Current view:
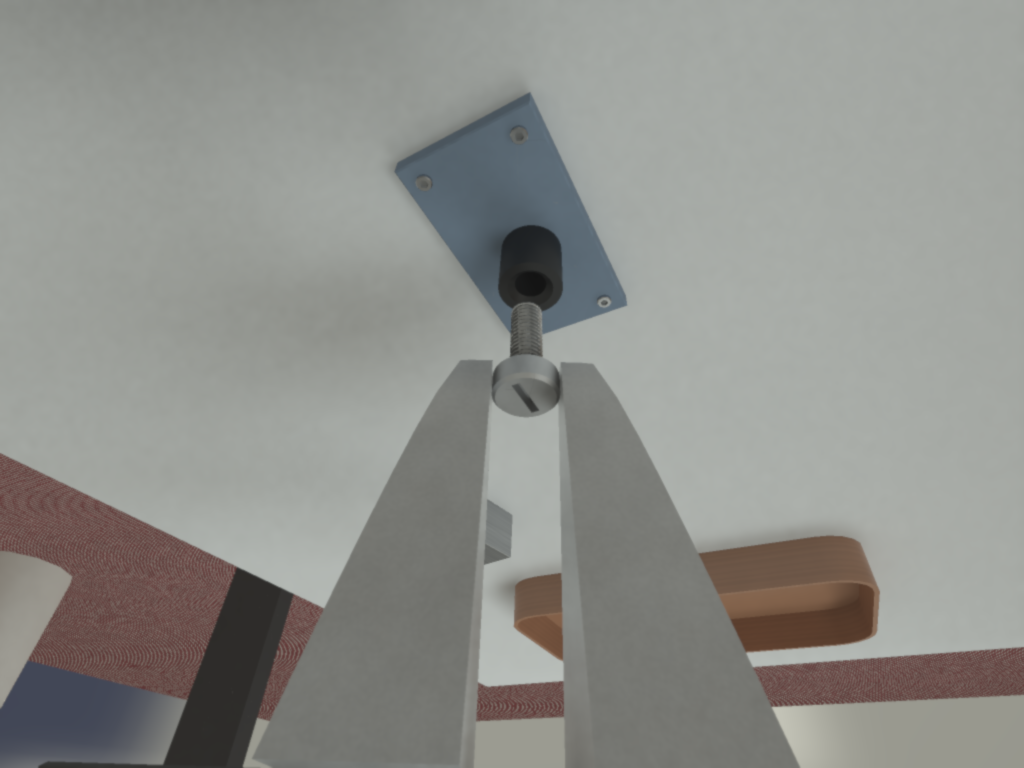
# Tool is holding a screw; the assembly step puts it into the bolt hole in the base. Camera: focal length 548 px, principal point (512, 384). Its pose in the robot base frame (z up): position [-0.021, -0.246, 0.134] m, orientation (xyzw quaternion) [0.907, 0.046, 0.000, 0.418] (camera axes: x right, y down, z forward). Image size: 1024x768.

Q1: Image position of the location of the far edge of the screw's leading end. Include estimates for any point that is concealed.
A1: (526, 324)
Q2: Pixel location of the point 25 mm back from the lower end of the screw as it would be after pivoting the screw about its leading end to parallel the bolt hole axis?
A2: (524, 388)
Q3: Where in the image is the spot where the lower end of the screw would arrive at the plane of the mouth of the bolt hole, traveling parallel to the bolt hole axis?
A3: (527, 293)
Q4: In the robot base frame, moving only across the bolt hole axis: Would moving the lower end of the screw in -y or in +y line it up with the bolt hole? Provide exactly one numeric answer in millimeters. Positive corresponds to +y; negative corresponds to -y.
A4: 2
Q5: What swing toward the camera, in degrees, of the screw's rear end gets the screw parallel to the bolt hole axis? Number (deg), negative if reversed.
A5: -1
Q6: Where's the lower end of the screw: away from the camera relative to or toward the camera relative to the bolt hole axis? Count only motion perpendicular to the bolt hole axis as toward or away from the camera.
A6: Away
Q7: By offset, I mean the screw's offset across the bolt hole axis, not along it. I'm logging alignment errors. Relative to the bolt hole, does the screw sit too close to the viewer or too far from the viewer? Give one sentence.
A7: It sits too far from the viewer.
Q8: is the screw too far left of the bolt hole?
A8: yes
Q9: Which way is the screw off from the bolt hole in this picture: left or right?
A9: left
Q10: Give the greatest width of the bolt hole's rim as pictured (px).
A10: 32 px
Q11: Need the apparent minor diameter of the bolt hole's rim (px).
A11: 25 px
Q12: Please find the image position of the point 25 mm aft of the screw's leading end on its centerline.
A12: (525, 388)
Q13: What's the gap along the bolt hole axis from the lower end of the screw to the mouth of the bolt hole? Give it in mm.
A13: 8 mm
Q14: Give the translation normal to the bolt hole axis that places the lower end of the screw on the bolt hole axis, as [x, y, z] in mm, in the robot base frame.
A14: [0.6, 1.7, 0.0]
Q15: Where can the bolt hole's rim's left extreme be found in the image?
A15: (514, 288)
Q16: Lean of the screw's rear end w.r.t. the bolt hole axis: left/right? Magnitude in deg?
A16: Right, 1 degree
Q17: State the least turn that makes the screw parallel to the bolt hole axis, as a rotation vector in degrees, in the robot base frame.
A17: [1, -1, 0]
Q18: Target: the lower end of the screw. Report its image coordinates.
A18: (526, 313)
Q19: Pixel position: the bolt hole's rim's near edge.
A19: (530, 276)
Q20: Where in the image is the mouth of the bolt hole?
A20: (530, 288)
